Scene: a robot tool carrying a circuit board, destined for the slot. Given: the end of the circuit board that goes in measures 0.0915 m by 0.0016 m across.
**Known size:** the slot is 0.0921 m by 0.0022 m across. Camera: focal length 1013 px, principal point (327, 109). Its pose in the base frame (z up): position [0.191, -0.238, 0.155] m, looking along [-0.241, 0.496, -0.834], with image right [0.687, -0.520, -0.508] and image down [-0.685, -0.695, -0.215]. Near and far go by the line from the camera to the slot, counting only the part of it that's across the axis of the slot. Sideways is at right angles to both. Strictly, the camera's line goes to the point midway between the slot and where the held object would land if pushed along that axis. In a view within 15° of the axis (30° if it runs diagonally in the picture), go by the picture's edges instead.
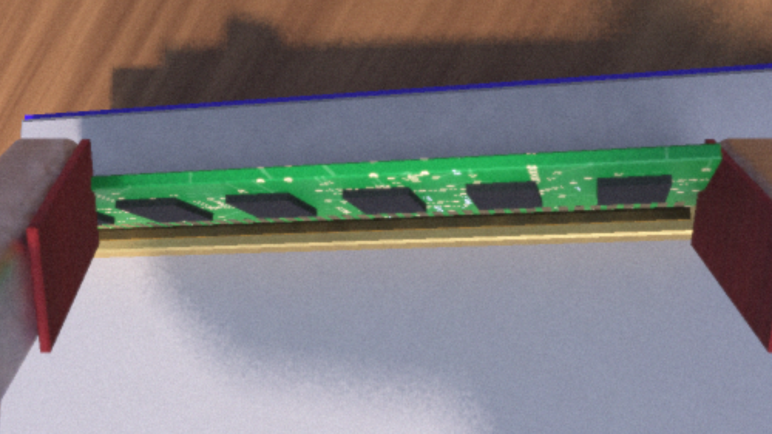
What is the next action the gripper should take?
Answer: It's lined up and straight, so guide it straight in.

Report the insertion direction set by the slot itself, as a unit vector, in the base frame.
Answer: [-0.22, 0.17, -0.96]

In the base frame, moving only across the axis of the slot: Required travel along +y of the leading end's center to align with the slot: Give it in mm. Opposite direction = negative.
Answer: -0.1

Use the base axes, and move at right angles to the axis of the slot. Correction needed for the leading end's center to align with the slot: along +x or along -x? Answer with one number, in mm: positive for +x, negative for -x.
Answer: -0.2

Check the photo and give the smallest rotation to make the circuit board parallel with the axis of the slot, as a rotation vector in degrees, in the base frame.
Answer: [0, 0, 0]

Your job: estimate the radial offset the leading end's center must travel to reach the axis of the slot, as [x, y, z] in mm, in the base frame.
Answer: [-0.2, -0.1, 0.0]
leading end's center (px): (339, 213)
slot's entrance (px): (351, 223)
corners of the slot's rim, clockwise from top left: (71, 226), (676, 202), (677, 219), (70, 240)
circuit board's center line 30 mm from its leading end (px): (273, 173)
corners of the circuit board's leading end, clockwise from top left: (52, 219), (674, 194), (675, 206), (51, 230)
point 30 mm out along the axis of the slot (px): (292, 187)
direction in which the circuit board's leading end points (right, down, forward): [0.25, 0.24, 0.94]
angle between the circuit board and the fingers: 37.1°
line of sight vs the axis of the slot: 15.4°

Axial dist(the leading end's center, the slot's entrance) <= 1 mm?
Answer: no
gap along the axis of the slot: 7.8 mm
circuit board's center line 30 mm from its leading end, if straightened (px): (273, 173)
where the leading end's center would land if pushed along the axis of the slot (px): (352, 221)
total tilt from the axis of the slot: 0.1°
